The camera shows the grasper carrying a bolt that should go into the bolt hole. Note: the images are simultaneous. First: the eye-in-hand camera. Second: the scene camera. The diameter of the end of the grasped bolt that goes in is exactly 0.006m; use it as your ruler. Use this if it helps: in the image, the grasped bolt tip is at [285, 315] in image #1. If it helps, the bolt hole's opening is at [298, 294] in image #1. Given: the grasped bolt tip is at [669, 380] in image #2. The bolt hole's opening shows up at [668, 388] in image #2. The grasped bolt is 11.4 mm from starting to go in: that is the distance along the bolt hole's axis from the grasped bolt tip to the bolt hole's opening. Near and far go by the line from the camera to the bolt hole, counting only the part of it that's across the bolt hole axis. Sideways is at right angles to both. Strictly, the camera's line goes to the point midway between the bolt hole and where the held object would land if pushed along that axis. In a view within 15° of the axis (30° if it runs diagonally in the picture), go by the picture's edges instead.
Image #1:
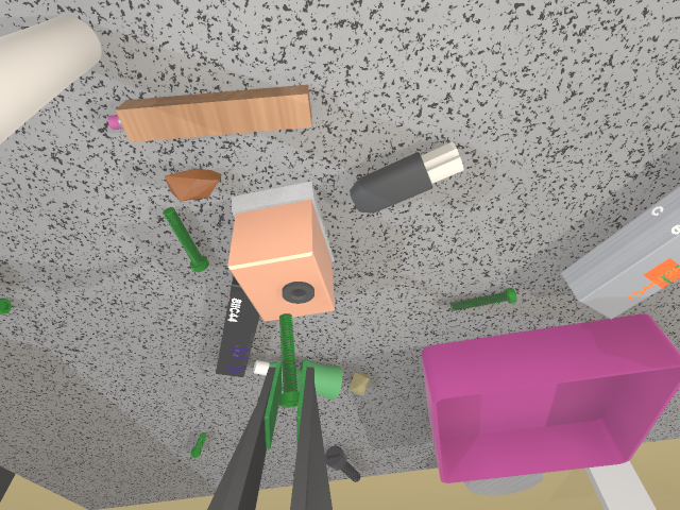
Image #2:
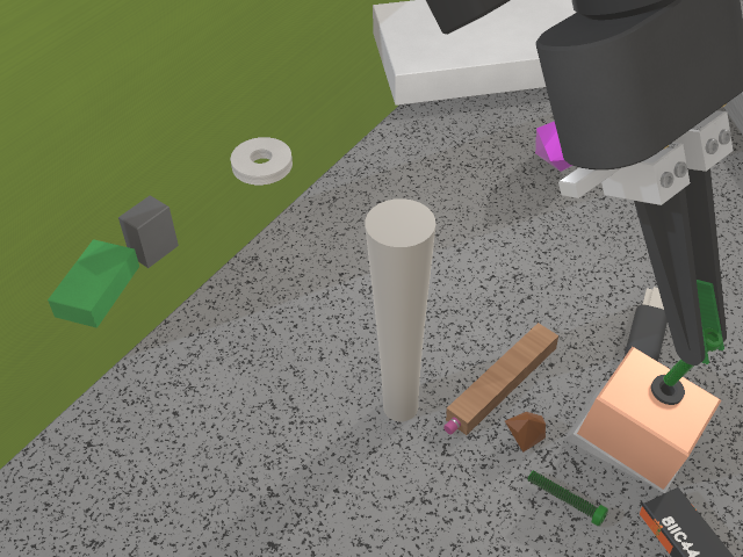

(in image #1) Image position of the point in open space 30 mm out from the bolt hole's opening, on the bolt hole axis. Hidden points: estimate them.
[298, 355]

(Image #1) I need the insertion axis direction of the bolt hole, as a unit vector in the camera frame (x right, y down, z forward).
[-0.06, -0.76, 0.64]

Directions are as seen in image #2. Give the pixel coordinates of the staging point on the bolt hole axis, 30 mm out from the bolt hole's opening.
[692, 351]

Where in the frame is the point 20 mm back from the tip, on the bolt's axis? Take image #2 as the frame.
[691, 358]

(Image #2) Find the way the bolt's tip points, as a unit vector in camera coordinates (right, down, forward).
[-0.23, 0.56, 0.79]

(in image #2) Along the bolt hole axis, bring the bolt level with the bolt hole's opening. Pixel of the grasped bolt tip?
[660, 394]

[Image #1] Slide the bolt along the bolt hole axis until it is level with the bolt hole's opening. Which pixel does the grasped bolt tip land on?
[286, 294]

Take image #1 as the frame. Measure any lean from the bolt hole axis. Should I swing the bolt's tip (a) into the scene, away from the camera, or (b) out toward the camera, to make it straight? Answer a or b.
a

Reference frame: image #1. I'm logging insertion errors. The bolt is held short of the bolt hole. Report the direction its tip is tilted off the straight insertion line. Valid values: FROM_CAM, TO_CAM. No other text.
TO_CAM

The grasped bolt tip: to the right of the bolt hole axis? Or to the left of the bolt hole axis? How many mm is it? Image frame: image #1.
5.4 mm left

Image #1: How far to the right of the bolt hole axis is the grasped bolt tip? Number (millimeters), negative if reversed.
-5.4
